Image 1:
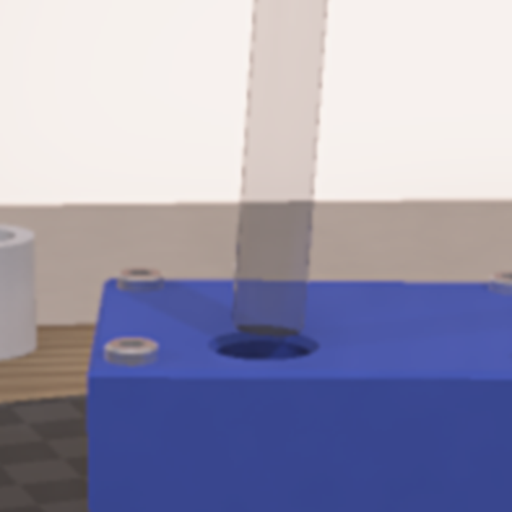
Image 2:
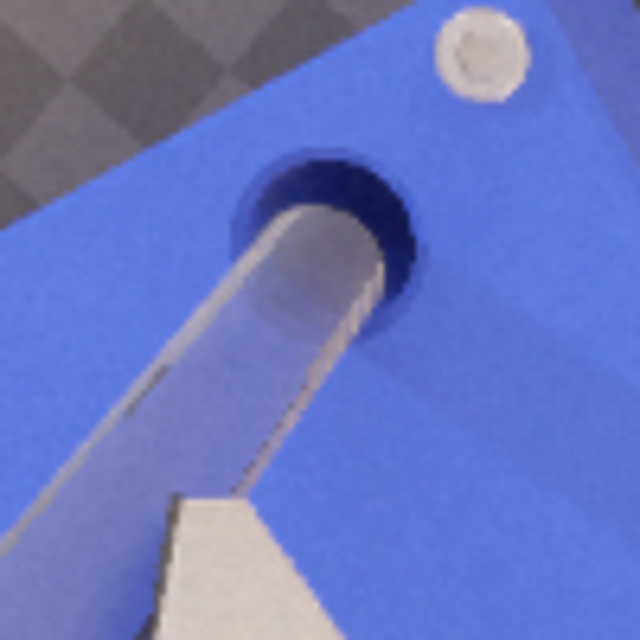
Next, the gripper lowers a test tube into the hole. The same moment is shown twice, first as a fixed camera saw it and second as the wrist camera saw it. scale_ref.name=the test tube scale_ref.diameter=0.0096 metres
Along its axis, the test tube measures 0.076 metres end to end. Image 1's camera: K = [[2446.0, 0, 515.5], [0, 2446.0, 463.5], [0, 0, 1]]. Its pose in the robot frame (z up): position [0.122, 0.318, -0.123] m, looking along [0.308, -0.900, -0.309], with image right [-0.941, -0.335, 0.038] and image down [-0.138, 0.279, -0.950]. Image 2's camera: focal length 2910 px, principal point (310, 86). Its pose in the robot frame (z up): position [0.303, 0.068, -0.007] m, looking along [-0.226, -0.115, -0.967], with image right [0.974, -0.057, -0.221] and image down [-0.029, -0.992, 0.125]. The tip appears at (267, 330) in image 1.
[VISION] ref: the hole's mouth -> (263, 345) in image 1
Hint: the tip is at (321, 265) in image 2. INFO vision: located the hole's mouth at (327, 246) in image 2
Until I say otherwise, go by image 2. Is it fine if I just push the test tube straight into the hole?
No. Tilt the test tube's rear end 7 deg toward the top of the picture, pivoting on its tip. Then push it straight in.

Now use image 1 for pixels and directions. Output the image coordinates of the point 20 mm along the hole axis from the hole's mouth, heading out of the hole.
(264, 197)

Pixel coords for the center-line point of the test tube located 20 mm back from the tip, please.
(278, 180)

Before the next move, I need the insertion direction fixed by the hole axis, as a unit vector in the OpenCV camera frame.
[-0.04, 0.95, 0.31]

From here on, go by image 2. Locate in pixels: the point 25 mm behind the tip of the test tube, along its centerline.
(233, 381)

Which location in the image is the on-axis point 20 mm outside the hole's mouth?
(262, 300)

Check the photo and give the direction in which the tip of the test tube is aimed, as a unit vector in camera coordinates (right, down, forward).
[0.23, -0.24, 0.94]

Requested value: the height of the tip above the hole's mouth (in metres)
0.0018

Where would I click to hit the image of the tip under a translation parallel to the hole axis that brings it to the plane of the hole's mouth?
(326, 260)

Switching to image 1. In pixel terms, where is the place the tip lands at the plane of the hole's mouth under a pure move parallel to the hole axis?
(267, 343)

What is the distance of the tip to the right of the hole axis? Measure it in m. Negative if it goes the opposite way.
0.0005
